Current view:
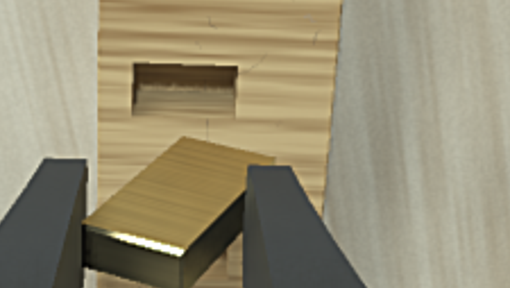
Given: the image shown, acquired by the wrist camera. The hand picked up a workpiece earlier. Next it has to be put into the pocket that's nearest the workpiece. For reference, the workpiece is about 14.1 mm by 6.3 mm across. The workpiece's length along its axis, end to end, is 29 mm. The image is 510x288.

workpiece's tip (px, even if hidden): (229, 165)
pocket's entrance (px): (184, 91)
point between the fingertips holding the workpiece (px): (166, 206)
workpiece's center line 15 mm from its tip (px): (181, 210)
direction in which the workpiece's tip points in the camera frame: [0.43, -0.40, 0.81]
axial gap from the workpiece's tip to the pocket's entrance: 34.1 mm
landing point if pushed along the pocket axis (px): (222, 78)
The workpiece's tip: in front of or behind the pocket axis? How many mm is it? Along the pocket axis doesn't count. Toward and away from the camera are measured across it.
2.0 mm in front
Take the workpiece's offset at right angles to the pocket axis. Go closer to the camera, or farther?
Farther.
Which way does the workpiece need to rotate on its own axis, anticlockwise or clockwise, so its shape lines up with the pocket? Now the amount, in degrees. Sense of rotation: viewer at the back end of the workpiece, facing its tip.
0°
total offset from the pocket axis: 6.7 mm
